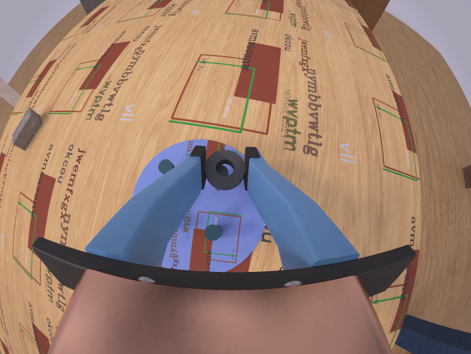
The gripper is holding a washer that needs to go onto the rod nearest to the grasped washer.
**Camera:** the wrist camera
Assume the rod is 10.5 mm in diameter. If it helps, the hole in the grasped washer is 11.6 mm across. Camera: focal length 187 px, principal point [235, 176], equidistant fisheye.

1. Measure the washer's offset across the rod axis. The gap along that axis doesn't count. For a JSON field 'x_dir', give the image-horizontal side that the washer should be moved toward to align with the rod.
left
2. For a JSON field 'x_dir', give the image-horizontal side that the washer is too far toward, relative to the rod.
right
